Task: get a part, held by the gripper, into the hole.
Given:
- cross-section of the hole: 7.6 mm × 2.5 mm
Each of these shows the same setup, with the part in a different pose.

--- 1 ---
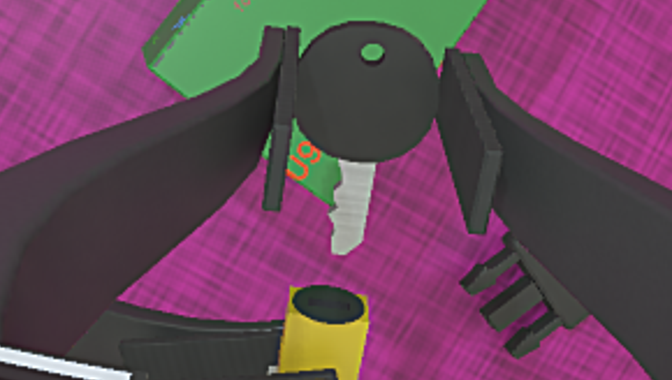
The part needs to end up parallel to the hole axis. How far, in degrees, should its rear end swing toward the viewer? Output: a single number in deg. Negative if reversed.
0

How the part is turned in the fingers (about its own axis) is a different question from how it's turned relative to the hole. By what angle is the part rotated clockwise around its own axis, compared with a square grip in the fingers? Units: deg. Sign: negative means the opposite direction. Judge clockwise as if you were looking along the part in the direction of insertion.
0

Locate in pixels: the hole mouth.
[328, 304]

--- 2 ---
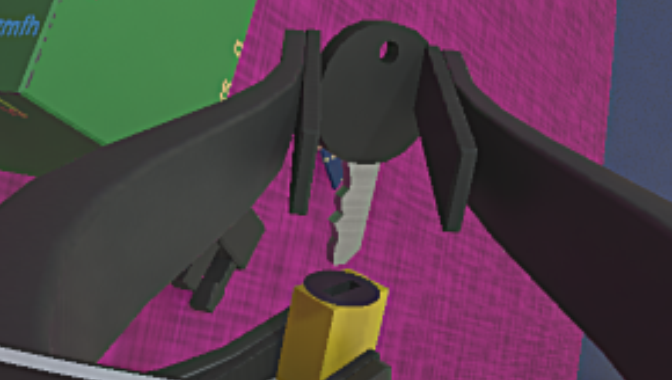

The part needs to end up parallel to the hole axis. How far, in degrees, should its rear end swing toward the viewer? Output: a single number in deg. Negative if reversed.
6

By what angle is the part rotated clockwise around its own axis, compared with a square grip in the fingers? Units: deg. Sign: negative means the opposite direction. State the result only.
-32

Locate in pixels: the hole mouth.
[342, 288]

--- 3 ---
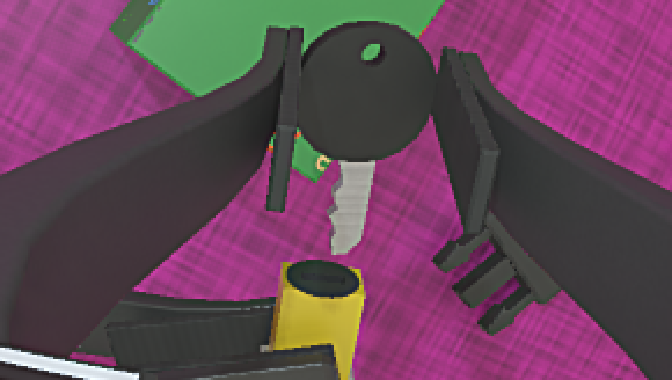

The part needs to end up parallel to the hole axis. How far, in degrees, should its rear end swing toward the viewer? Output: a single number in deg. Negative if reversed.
0

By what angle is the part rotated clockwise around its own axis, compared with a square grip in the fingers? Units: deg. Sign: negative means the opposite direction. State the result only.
-14

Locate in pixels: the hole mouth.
[322, 278]

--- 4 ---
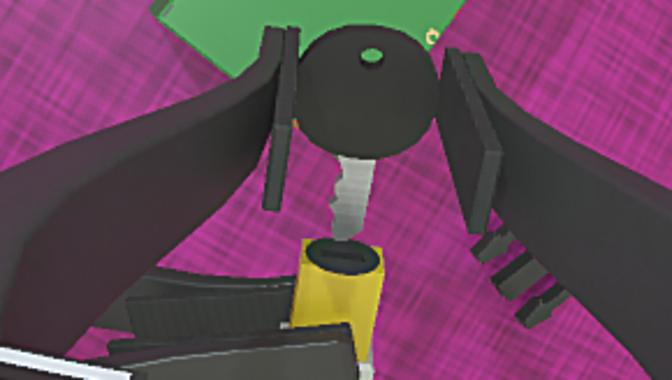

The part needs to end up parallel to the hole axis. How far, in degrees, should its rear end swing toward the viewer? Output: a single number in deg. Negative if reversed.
-9

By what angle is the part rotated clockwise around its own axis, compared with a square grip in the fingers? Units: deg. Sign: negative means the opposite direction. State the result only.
0

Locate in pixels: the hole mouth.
[342, 255]
